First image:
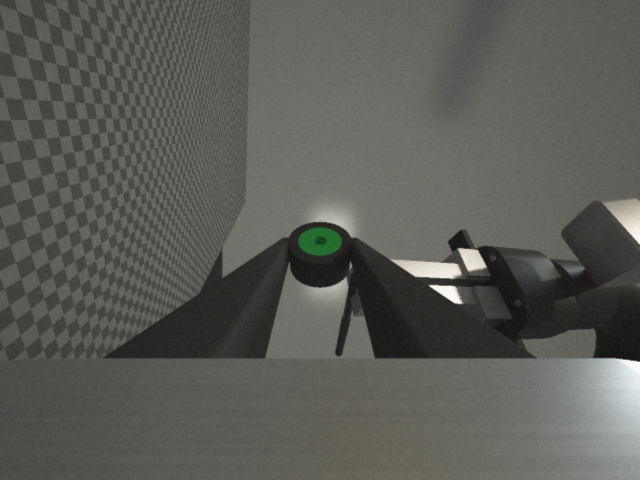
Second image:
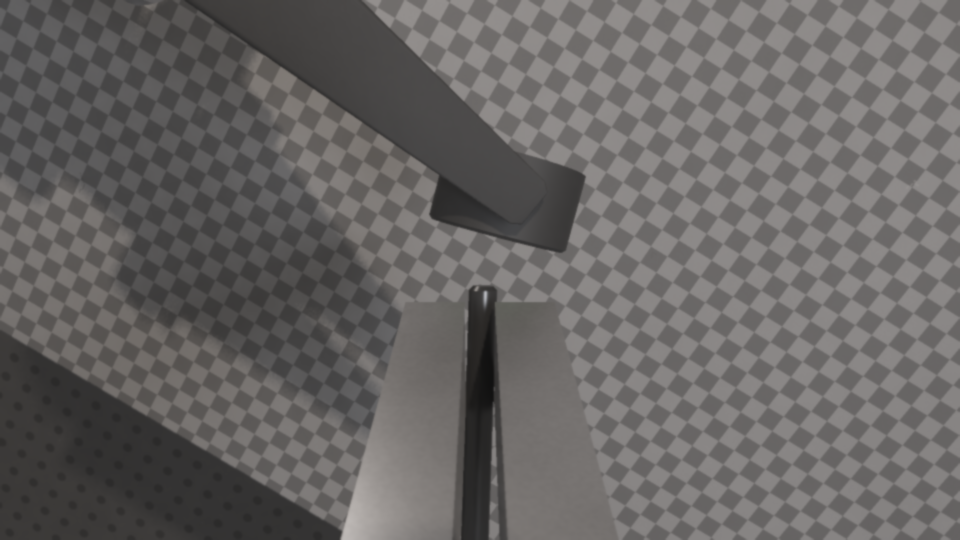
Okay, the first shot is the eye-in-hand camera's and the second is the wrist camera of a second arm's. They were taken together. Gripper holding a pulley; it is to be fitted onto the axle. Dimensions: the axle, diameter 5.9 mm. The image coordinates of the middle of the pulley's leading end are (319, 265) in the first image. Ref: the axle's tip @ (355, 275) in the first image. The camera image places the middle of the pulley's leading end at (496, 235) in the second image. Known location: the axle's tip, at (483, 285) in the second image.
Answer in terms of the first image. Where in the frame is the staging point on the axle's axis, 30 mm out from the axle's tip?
(362, 245)
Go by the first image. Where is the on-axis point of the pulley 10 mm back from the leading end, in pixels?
(319, 252)
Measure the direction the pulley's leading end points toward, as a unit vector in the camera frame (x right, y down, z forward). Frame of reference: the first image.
[0.00, 0.76, 0.64]
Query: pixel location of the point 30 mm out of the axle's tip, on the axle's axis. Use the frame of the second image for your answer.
(488, 136)
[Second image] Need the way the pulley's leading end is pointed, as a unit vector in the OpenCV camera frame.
[-0.25, 0.96, 0.08]
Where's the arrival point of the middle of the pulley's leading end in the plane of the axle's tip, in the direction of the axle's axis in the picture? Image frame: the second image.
(495, 278)
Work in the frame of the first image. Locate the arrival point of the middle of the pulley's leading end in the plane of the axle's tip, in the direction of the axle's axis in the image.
(319, 274)
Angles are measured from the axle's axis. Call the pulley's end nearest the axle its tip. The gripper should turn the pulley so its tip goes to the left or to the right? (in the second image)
So the tip goes to the right.
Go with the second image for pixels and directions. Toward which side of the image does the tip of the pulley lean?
Left
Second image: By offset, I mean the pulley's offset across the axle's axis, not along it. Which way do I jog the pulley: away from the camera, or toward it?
toward
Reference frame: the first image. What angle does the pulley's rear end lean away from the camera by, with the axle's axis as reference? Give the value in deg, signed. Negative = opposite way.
12.6
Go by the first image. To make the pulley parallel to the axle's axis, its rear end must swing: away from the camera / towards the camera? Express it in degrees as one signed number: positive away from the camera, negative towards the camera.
-12.6
